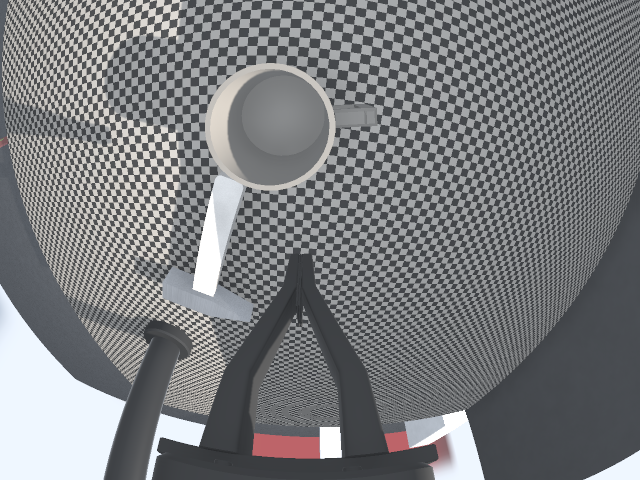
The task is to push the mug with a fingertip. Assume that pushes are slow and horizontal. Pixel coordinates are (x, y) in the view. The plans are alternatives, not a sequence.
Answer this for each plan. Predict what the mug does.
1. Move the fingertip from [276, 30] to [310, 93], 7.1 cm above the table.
It slides, and turns clockwise by about 20° (seen from above).
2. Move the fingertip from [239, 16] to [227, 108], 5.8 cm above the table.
It slides, and turns counterclockwise by about 25° (seen from above).
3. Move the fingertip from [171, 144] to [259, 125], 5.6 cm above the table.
It slides along with almost no turn.
